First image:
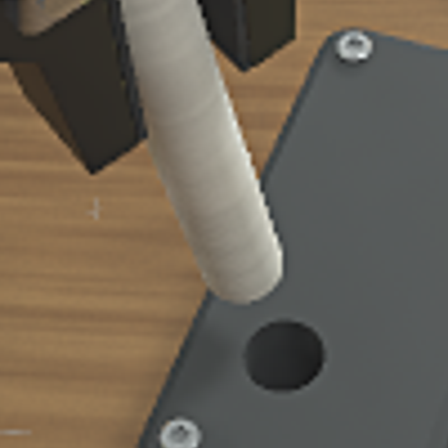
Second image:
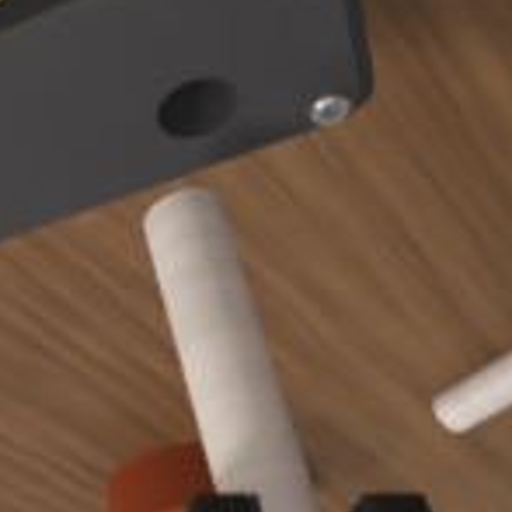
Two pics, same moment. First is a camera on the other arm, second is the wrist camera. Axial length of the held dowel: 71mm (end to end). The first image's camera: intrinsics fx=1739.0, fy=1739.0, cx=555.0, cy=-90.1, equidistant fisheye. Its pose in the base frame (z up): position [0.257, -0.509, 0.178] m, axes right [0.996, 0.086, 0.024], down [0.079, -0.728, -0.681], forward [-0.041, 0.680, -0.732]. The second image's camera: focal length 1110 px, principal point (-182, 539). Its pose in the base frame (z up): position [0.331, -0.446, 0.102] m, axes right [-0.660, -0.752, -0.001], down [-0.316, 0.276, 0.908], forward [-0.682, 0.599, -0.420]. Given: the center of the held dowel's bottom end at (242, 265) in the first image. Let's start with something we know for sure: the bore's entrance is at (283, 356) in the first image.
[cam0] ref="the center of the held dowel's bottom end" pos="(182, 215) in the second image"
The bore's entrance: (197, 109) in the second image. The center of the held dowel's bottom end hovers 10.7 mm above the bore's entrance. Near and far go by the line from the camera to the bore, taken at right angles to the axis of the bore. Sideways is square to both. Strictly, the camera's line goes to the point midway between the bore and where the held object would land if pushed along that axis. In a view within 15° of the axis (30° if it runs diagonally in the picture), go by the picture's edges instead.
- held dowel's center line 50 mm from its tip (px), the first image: (149, 19)
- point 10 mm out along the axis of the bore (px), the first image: (274, 315)
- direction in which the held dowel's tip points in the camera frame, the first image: [0.03, 0.62, 0.78]
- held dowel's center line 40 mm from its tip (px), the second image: (263, 489)
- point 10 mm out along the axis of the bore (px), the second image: (208, 170)
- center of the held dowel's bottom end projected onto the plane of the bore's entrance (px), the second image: (171, 152)
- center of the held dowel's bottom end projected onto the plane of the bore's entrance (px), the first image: (253, 310)
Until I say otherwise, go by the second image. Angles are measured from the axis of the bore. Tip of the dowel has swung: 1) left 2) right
1
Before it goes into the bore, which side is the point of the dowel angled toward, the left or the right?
It's angled toward the left.
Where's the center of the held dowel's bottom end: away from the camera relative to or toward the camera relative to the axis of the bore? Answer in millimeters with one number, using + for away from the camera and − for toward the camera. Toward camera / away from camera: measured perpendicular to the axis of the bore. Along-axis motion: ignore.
6
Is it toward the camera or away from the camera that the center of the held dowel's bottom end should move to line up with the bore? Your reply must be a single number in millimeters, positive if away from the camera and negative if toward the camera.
-6
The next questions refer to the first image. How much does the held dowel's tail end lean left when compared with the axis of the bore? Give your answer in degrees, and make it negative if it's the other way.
4
